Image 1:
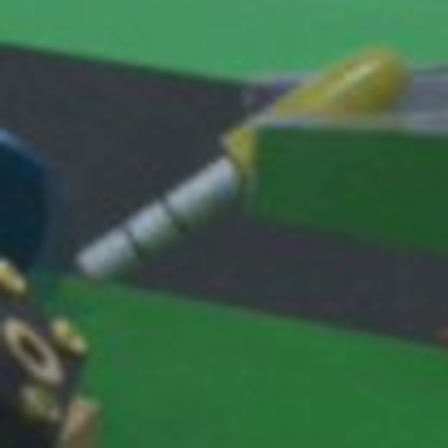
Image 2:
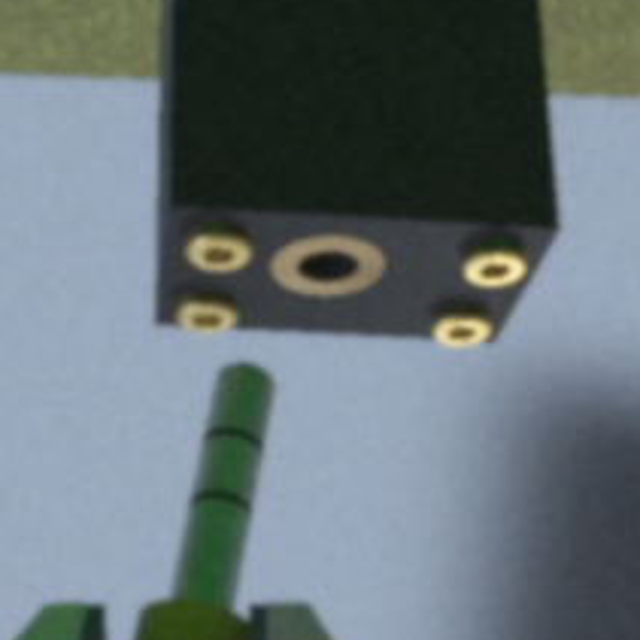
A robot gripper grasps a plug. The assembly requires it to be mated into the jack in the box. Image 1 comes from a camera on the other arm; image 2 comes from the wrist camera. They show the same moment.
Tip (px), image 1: (85, 275)
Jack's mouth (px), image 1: (32, 350)
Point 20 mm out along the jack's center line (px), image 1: (124, 270)
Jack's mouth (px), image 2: (327, 266)
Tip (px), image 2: (247, 374)
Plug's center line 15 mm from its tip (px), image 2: (223, 494)
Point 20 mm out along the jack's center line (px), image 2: (332, 438)
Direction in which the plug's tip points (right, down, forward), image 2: [0.16, -0.85, 0.50]
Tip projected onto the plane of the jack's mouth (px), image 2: (246, 271)
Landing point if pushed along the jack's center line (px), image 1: (31, 323)
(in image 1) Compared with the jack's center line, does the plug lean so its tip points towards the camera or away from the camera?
Towards
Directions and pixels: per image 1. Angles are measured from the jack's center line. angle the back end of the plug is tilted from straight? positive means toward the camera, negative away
-12°
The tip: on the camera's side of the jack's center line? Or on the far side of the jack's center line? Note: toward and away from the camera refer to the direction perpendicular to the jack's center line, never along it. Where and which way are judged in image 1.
Far side
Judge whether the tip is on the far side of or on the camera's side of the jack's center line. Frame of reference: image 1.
Far side
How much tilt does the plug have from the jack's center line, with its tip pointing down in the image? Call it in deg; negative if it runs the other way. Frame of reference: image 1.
-7
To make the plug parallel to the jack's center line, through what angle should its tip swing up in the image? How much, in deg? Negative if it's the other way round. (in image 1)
-7
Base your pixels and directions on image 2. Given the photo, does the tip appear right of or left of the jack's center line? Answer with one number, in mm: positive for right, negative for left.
-8.7
